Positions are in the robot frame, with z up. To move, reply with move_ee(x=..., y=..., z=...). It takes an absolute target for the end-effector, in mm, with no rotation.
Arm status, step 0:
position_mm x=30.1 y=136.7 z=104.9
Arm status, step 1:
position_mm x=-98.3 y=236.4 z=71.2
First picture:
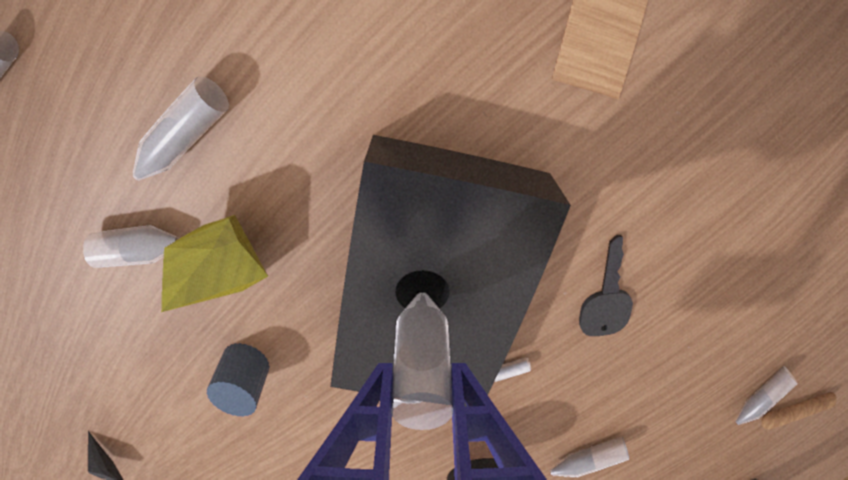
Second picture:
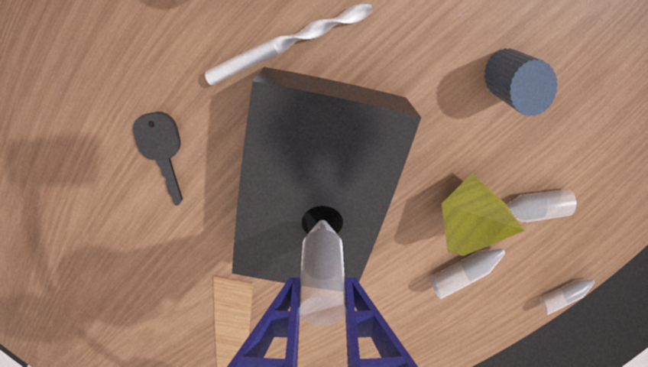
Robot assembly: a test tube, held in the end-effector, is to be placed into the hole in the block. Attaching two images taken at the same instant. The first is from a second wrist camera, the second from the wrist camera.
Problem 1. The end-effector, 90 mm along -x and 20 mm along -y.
move_ee(x=-188.3, y=216.4, z=71.2)
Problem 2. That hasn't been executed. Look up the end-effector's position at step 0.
x=30.1 y=136.7 z=104.9
